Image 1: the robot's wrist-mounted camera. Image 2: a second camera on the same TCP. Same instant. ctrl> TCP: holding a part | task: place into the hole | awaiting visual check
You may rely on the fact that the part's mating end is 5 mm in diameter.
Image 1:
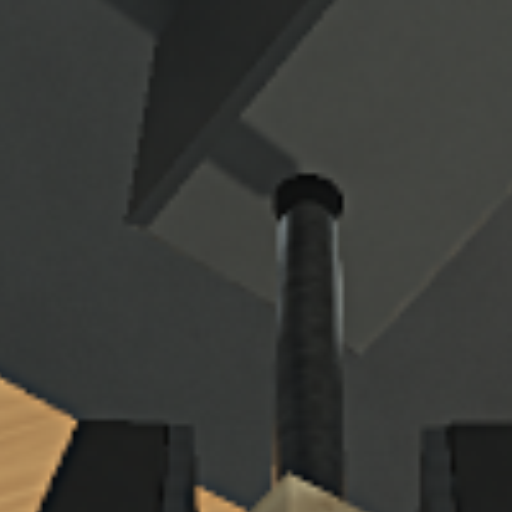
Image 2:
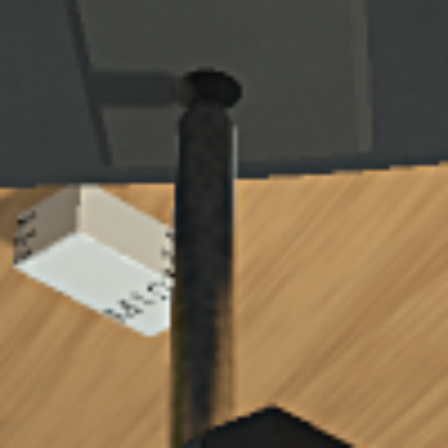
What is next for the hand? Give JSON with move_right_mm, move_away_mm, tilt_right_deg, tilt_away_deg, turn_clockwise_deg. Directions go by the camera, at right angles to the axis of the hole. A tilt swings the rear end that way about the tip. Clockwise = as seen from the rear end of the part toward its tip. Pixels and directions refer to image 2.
{"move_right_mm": 0.2, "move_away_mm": 0.3, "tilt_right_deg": 0, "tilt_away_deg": 0, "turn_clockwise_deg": 0}
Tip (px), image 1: (308, 210)
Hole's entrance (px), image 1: (307, 203)
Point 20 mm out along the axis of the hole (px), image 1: (307, 344)
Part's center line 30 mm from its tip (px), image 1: (308, 438)
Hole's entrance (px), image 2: (207, 92)
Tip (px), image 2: (205, 103)
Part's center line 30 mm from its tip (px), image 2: (202, 397)
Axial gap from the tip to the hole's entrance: 2 mm
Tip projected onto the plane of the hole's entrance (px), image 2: (205, 89)
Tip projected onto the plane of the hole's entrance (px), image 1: (308, 200)
